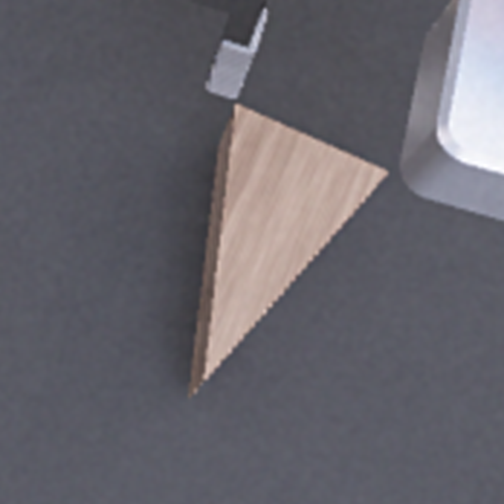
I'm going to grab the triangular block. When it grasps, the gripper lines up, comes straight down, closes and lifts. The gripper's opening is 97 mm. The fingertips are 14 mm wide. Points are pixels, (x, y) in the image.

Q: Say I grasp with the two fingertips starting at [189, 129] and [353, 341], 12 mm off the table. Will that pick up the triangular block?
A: Yes.
